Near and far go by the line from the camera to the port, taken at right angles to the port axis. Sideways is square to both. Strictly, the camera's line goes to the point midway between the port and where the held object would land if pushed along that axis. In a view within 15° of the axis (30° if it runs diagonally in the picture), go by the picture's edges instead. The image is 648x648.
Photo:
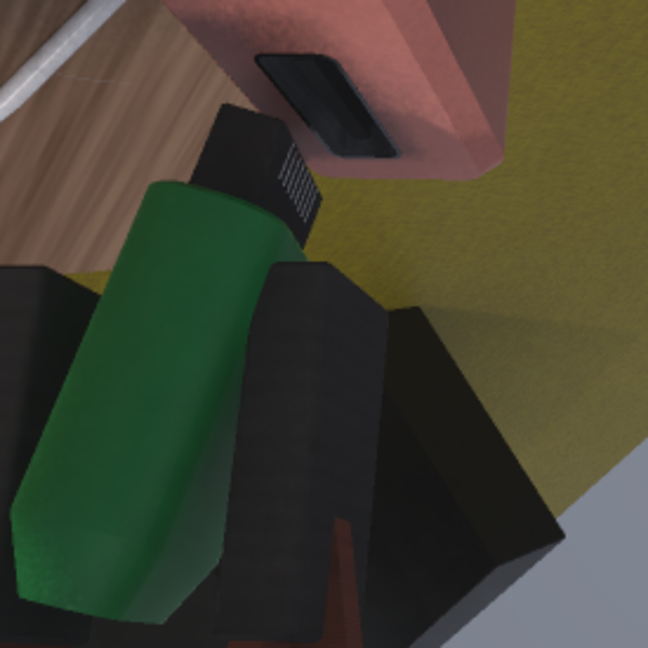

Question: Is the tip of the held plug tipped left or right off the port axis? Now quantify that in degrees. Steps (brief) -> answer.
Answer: Tip at (277,152)
30 mm back along its center line: (150,470)
If it were straight, that would be at (233,480)
The difference has a component of 85.8 px left
At about 13.5 px/mm, that's 85.8 / 13.5 = 6.4 mm
Its rear end leans asin(6.4 / 30) = 12° that way, so its tip points right
So: Right, 12°
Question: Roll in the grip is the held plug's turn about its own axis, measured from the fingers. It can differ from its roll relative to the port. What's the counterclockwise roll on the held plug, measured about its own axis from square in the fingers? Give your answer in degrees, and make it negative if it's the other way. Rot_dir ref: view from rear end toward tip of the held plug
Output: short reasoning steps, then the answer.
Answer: Across its tip, its midline runs from (246,143) to (307,162)
Square in the fingers, that would run from (249,146) to (304,158)
So it's rolled about 14° clockwise
So: -14
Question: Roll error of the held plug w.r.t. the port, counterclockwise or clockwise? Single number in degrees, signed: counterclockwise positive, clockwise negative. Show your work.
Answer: Across its tip, its midline runs from (246,143) to (307,162)
Matched to the port, that would run from (248,146) to (305,159)
So it's rolled about 11° clockwise
So: -11
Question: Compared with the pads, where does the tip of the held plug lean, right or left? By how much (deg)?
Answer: Right, 14°
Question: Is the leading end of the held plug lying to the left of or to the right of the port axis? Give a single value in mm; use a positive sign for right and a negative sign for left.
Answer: -4.2
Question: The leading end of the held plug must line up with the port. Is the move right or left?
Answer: Right
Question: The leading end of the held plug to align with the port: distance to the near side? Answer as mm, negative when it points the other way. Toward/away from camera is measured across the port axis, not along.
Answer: +3.6
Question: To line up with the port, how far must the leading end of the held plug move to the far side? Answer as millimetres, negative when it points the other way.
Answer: -3.6
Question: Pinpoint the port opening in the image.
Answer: (333,110)
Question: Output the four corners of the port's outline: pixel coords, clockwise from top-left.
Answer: (254,55), (330,56), (400,157), (336,156)
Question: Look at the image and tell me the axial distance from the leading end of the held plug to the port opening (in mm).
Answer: 3.5 mm
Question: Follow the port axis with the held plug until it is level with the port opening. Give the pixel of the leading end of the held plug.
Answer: (281,118)
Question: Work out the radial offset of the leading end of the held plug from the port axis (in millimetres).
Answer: 5.5 mm
